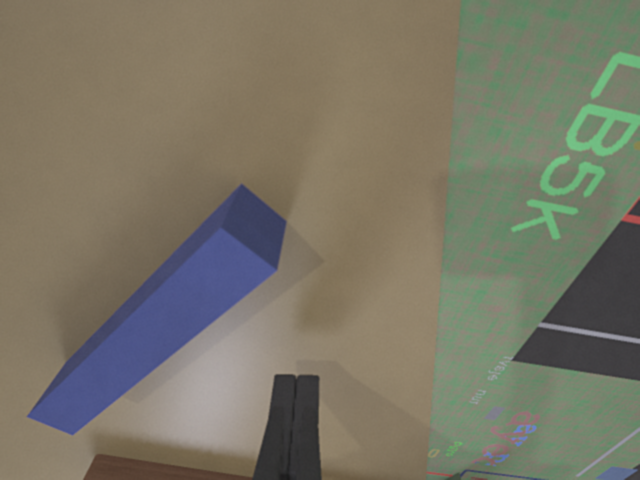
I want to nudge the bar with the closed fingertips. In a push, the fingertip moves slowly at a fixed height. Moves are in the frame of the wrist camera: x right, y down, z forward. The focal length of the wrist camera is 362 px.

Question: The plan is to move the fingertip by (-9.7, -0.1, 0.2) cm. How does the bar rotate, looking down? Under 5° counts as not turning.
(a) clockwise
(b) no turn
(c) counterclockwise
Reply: a

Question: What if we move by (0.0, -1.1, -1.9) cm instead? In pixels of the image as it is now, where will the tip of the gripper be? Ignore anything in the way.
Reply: (293, 374)

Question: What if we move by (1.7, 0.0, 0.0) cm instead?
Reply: (343, 383)

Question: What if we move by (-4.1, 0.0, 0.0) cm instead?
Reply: (189, 383)
